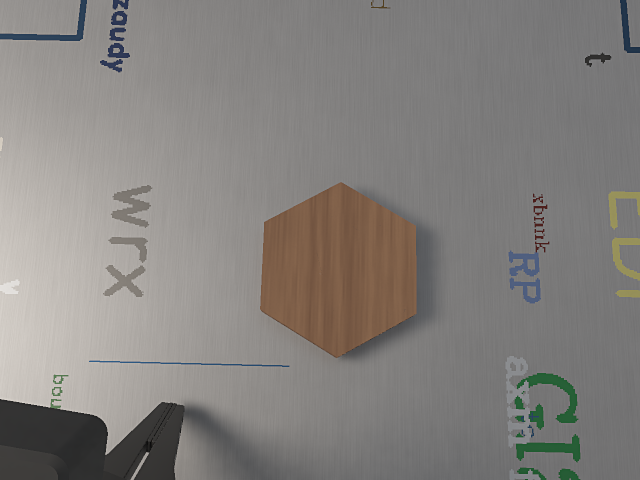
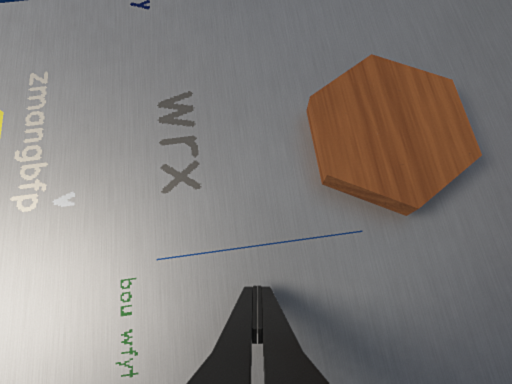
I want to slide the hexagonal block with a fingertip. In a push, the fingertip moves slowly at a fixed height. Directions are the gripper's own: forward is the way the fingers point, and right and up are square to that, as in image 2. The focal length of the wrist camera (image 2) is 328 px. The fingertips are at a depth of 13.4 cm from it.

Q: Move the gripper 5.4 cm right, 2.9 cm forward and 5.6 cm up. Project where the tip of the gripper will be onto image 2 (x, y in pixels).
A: (370, 150)

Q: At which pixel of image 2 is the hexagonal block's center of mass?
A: (388, 131)

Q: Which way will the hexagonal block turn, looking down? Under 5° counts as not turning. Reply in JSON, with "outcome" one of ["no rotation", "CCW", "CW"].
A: {"outcome": "no rotation"}
